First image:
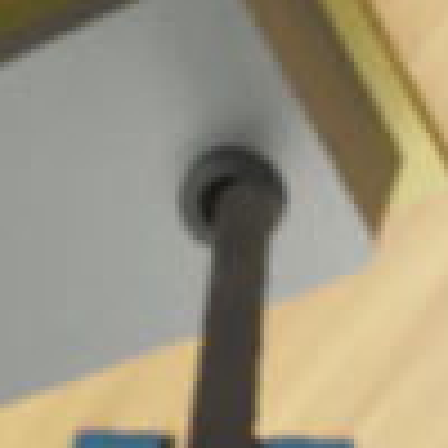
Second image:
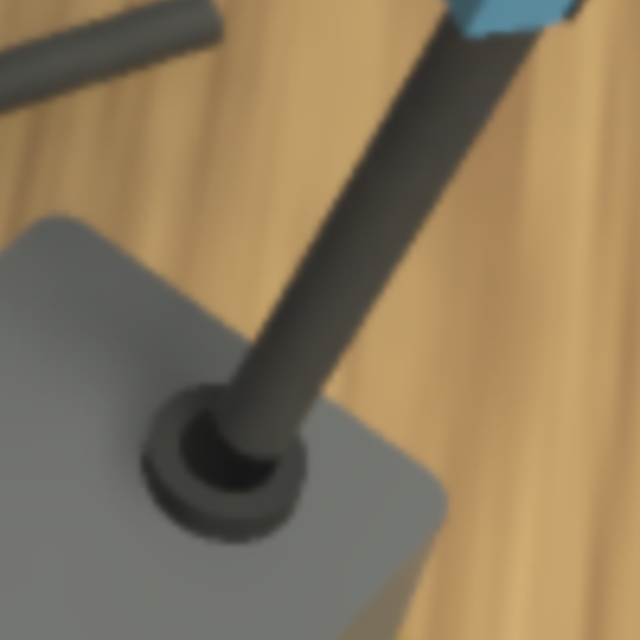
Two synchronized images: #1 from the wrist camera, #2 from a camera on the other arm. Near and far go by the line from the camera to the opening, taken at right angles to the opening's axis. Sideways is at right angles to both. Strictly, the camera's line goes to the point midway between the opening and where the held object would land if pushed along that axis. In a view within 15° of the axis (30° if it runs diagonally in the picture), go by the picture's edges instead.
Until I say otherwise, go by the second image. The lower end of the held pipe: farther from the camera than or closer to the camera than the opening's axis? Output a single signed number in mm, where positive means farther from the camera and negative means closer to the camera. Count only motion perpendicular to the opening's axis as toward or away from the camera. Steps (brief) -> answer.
The second image: tip at [253, 423], opening at [228, 450]
The first image: tip at [245, 207], opening at [229, 206]
Let g be the gap along the axis, d the offset away from the second image's camera, and s the offset to the right in the second image
s ≈ 1.2 mm
In the second image it looks 2.6 mm out along the axis: 0.57 g + 0.82 d = 2.6
In the first image it looks -0.7 mm out along the axis: 0.44 g - 0.87 d + 0.2 s = -0.7
Solving: g = 1.7 mm, d = 2.0 mm
Final answer: 2.0
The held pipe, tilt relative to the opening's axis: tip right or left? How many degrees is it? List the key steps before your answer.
Tip at [253, 423]
30 mm back along its center line: [395, 184]
If it were straight, that would be at [326, 186]
The difference has a component of 65.6 px right
At about 14.87 px/mm, that's 65.6 / 14.87 = 4.4 mm
Its tail end leans asin(4.4 / 30) = 8° that way, so its tip points left
Final answer: left, 8 degrees
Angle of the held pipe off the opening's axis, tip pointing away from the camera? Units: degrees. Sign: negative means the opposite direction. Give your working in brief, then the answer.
If it were straight, the held pipe would be seen about 35° from end-on
It's seen about 41° from end-on
Its tail end leans 41 - 35 = 6° farther from the camera, so its tip points closer to the camera
Final answer: -6
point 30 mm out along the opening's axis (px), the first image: [161, 324]
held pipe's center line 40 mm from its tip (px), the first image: [226, 392]
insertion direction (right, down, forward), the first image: [0.23, -0.22, 0.95]
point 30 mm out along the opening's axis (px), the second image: [299, 216]
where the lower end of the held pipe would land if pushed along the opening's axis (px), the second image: [249, 435]
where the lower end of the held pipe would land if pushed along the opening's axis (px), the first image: [248, 201]
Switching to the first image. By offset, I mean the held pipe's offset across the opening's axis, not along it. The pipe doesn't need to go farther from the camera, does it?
Yes, it does.
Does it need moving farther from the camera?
Yes.
